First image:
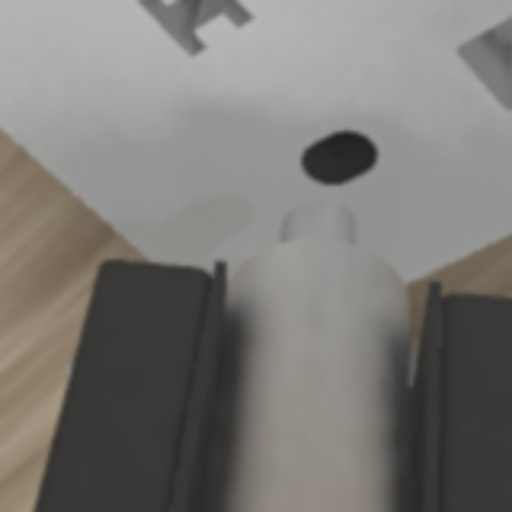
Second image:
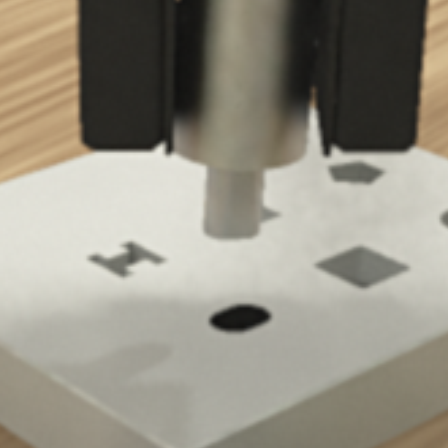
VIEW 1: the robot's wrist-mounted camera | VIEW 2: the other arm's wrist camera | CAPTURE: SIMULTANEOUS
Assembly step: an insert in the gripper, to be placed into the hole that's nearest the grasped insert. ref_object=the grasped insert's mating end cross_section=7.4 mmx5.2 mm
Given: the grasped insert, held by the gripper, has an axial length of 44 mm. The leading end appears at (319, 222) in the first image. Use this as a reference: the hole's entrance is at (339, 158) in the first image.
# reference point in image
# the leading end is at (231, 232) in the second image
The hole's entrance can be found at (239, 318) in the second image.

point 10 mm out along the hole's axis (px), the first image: (332, 224)
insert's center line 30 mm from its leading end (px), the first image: (309, 469)
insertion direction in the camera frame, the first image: [0.06, -0.65, 0.76]
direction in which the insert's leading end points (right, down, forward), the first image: [0.01, -0.63, 0.78]
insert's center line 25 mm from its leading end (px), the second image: (246, 38)
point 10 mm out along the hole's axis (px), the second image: (241, 247)
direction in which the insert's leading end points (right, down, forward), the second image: [-0.04, 0.89, 0.45]
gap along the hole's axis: 11.5 mm
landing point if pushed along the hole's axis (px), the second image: (229, 312)
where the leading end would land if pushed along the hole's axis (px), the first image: (328, 146)

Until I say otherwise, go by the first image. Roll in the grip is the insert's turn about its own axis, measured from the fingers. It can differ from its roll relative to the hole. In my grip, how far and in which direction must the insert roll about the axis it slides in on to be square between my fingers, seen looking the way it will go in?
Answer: 17° clockwise

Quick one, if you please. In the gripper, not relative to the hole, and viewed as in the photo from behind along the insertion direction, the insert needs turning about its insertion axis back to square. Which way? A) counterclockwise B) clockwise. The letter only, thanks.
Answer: B

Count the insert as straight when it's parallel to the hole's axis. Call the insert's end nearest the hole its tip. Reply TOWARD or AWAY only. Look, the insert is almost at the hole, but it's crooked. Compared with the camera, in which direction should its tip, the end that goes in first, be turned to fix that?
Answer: TOWARD

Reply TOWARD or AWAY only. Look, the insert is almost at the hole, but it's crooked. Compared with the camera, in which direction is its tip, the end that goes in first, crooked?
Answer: AWAY

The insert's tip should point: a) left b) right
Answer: b

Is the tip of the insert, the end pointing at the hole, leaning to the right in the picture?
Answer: No

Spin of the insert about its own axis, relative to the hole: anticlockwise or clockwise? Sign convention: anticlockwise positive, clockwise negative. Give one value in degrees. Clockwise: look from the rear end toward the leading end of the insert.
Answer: -25

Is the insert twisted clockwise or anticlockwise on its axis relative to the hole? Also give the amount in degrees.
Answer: clockwise, 25°

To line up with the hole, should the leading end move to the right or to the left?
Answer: right

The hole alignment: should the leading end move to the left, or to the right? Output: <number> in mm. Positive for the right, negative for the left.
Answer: 1.3
